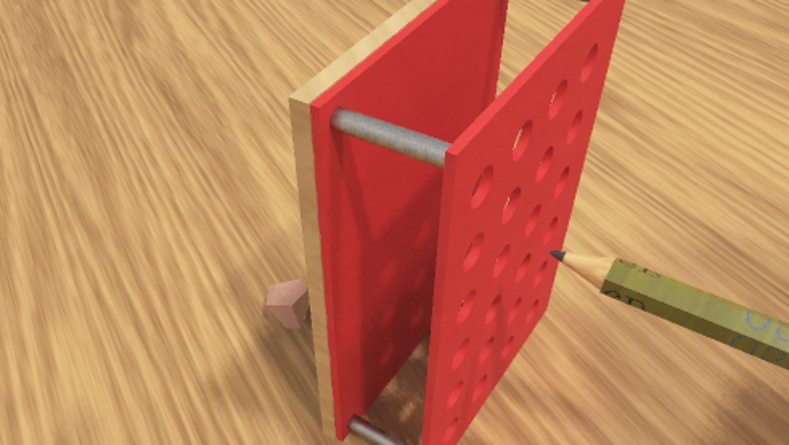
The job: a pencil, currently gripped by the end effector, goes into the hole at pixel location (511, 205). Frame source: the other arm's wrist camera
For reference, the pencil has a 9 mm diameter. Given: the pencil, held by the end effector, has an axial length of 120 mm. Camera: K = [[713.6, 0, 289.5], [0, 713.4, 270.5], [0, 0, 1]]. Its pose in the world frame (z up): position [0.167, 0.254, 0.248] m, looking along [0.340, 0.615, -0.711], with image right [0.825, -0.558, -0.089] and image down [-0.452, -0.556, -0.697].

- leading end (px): (550, 251)
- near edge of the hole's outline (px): (506, 203)
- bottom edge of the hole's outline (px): (503, 224)
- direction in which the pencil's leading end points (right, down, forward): [-0.81, -0.40, 0.44]
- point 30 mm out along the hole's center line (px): (641, 253)
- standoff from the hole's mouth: 12.5 mm
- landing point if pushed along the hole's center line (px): (499, 232)

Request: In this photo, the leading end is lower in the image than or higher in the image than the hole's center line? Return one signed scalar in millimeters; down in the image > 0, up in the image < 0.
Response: 6.8

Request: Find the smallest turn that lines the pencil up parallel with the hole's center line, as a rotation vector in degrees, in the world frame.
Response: [-2, -1, -1]

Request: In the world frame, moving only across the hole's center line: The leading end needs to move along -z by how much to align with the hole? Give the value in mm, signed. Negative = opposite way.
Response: -5.0

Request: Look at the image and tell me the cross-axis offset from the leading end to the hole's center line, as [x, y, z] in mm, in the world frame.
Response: [4.3, 1.4, 5.0]

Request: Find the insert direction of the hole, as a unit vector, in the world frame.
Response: [-0.31, 0.95, 0.00]
